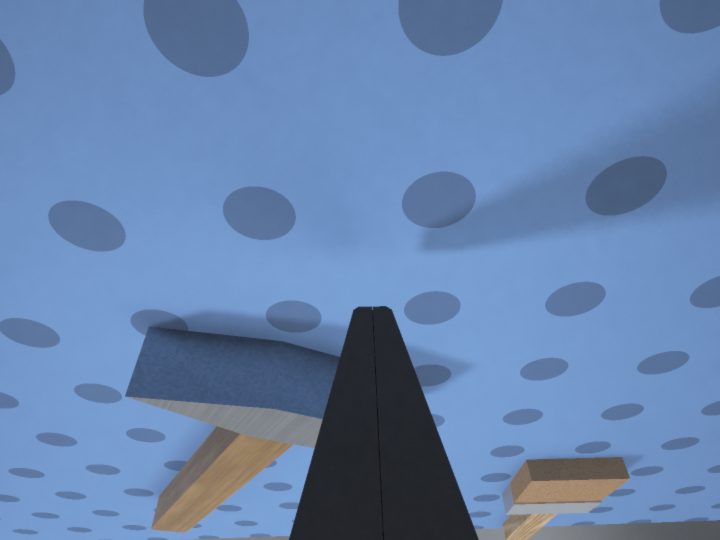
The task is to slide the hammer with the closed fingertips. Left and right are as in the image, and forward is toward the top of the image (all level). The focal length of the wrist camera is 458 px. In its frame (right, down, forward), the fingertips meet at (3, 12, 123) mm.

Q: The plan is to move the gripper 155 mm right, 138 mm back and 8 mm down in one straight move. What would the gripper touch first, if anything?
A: Nothing

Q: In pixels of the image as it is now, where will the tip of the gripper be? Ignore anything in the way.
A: (668, 455)

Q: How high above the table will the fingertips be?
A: 11 mm

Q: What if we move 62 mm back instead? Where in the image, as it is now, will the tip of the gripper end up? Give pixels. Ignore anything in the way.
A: (368, 412)
